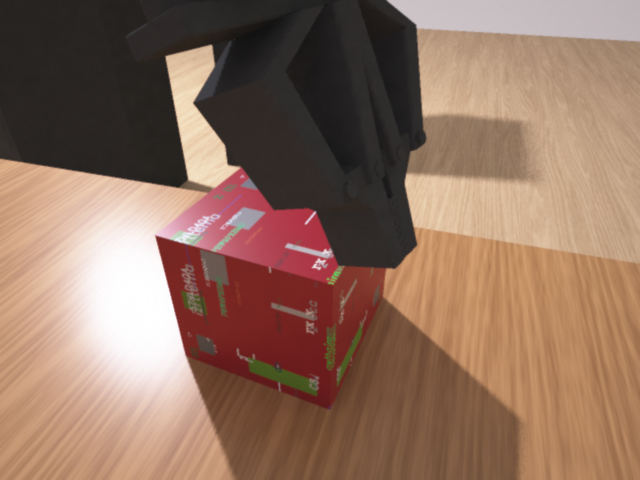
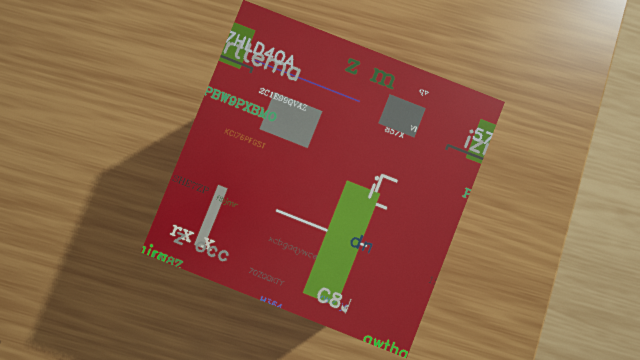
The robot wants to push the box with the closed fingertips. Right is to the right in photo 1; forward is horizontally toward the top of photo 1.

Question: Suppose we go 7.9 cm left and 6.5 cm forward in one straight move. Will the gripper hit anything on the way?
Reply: No
